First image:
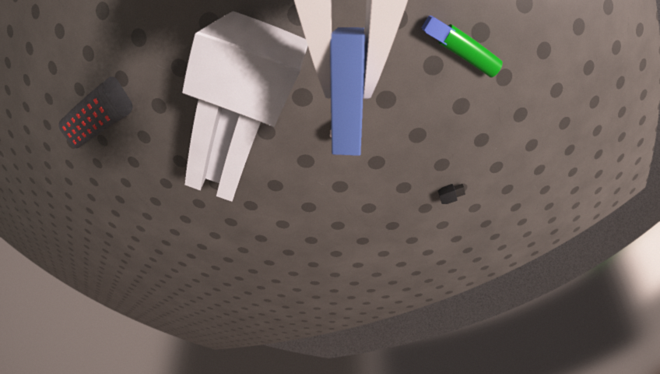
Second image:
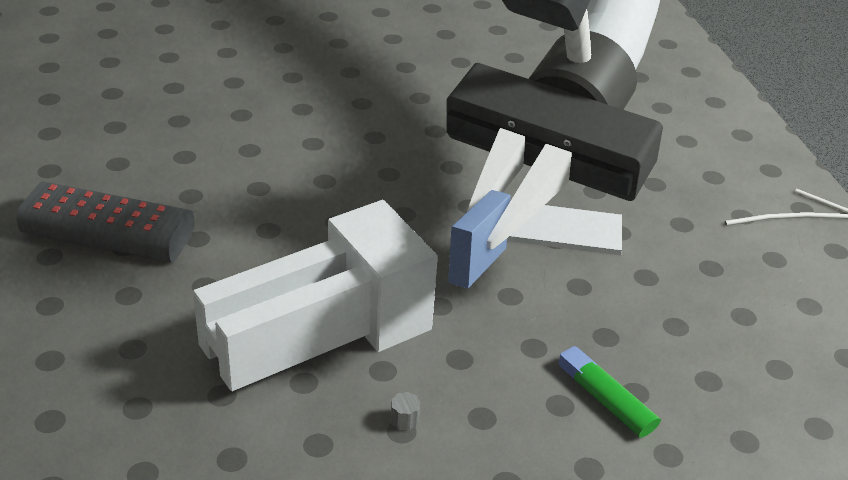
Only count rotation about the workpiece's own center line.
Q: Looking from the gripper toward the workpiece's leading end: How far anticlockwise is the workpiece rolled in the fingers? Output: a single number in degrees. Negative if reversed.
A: -5.5
